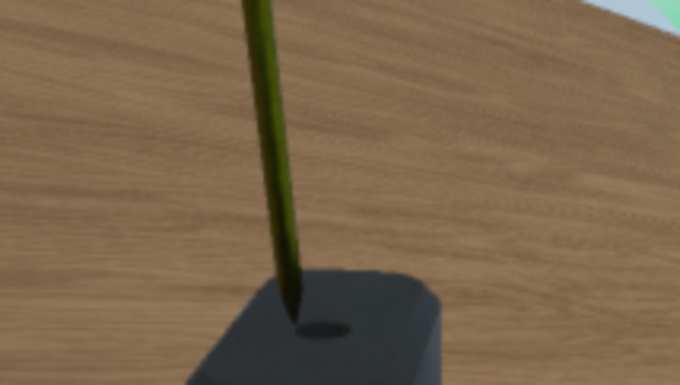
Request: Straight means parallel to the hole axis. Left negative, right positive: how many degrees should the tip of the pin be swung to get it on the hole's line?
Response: -2°
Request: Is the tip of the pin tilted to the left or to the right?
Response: The tip is tilted to the right.
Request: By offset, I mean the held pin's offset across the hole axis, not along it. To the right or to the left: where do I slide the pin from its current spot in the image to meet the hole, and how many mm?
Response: To the right, 2.7 mm
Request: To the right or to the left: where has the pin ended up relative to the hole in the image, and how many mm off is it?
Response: To the left, 2.7 mm
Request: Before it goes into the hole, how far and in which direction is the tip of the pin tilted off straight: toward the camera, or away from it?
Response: 9° away from the camera
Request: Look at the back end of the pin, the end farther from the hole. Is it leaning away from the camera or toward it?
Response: Toward it
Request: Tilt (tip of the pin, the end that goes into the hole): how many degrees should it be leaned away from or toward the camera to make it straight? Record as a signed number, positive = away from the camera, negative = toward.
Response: -9°
